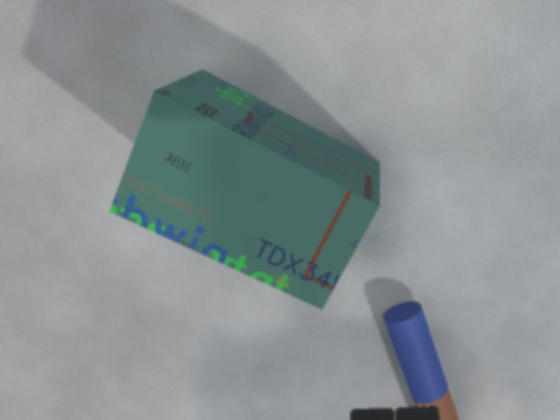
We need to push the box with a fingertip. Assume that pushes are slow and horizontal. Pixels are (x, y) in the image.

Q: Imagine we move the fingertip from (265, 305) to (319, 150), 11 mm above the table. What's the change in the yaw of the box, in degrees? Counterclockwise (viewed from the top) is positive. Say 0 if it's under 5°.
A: 30

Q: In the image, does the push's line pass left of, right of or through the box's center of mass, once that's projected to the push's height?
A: Right of it

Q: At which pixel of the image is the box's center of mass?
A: (259, 184)

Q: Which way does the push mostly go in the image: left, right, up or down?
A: up
